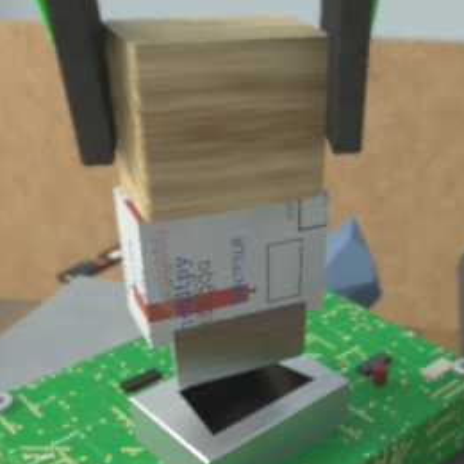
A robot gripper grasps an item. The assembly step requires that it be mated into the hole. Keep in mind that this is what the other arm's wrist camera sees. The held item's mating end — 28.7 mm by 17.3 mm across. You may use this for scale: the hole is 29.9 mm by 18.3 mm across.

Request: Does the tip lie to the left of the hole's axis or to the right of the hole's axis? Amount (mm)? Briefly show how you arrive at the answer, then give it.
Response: Tip at x=229, y=351, hole at x=242, y=388
Gap along the axis ≈ 10.8 mm
Pushed straight in, it lands at x=231, y=390
Its miss has a component of 10.4 px to the left
Scale that way ≈ 4.39 px/mm
Offset = 10.4 / 4.39 = 2.4 mm
=> Left, 2.4 mm

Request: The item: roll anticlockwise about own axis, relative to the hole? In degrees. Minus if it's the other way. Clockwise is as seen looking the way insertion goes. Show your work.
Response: Across its tip, its midline runs from x=170, y=366 to x=283, y=337
Matched to the hole, that would run from x=178, y=375 to x=274, y=329
So it's rolled about 16° clockwise
=> -16

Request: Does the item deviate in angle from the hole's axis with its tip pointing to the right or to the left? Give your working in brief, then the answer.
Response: Tip at x=229, y=351
50 mm back along its center line: x=221, y=128
If it were straight, that would be at x=212, y=125
The difference has a component of 8.4 px to the right
At about 5.54 px/mm, that's 8.4 / 5.54 = 1.5 mm
Its rear end leans asin(1.5 / 50) = 2° that way, so its tip points to the left
=> Left

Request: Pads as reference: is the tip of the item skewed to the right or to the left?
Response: Left

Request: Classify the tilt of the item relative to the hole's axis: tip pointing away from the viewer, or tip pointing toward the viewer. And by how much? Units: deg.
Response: Away, 2 deg
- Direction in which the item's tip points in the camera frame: [-0.07, 0.83, 0.56]
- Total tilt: 3 deg
